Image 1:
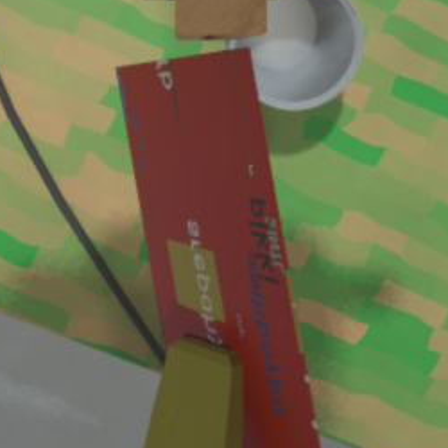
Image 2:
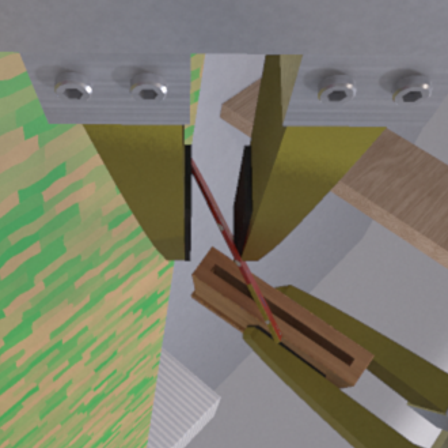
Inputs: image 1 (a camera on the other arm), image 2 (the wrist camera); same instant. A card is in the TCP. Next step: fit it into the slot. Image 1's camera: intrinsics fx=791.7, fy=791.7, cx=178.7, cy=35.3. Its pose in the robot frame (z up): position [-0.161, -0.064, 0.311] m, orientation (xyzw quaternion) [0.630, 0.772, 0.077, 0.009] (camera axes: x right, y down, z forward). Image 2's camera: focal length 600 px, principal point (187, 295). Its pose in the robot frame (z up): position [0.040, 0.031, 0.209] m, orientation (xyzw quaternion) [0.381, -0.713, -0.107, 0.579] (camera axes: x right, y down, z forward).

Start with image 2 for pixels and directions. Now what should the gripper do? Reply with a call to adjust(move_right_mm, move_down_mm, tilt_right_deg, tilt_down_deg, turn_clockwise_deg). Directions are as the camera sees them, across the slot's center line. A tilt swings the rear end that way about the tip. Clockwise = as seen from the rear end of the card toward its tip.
adjust(12.0, 17.1, 6, -8, -29)

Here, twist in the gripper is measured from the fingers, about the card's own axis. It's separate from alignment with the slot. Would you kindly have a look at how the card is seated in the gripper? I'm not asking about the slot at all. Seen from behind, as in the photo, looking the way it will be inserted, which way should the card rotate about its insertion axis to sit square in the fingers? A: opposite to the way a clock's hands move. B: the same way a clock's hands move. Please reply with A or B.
B
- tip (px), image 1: (172, 58)
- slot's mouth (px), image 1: (210, 38)
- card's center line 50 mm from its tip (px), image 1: (216, 304)
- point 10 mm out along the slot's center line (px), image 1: (210, 95)
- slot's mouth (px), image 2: (281, 313)
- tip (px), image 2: (244, 262)
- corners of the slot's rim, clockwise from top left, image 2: (215, 263), (355, 358), (350, 366), (209, 271)
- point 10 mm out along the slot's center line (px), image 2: (284, 309)
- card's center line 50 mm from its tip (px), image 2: (231, 242)
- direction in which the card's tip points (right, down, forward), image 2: [0.16, 0.05, 0.99]
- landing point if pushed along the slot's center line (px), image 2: (244, 264)
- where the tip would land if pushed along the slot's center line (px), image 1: (172, 39)

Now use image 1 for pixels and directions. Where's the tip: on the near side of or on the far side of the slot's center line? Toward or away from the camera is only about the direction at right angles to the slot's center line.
far side

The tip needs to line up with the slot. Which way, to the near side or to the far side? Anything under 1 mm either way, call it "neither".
near side

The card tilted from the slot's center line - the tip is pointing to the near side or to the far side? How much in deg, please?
0 deg
